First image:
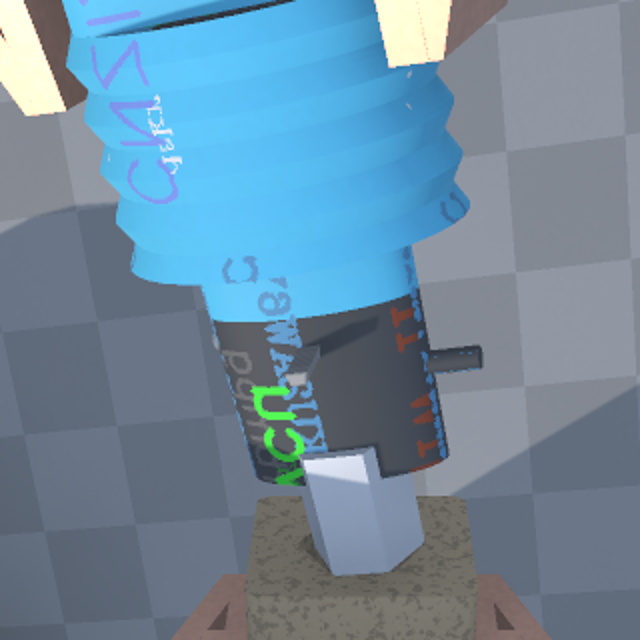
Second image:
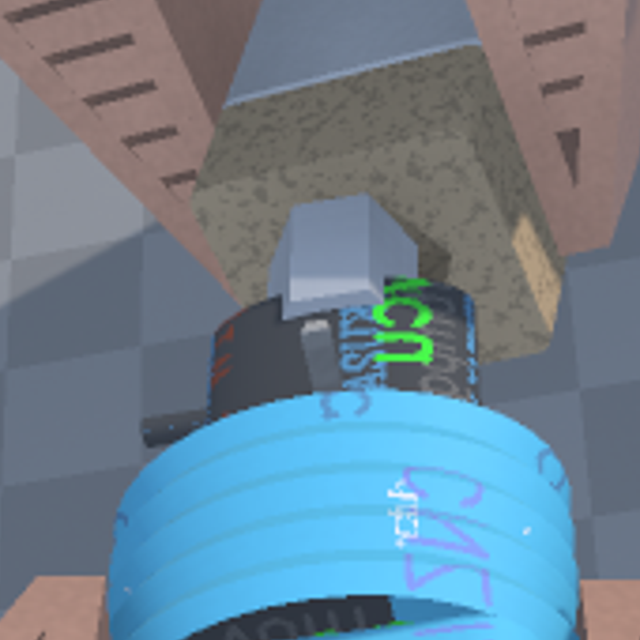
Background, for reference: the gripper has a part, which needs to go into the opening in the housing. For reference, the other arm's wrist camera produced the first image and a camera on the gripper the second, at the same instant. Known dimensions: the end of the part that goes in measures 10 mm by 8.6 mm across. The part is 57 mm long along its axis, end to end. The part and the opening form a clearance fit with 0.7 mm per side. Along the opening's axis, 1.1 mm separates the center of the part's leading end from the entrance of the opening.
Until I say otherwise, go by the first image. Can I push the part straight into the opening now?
No. Swing the part's tail end 12° right, pivoting on its tip. Turn it 11° counterclockwise, as seen from its tail end. Move the part 1 mm left and 3 mm farther from the camera. Then guide it straight in.
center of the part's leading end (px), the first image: (370, 548)
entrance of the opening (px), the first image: (361, 543)
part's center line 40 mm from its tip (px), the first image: (256, 65)
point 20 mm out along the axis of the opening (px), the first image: (361, 328)
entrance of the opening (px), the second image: (371, 272)
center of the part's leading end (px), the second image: (342, 253)
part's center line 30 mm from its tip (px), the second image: (340, 542)
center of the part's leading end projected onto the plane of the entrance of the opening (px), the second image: (345, 242)
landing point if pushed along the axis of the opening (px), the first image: (370, 558)
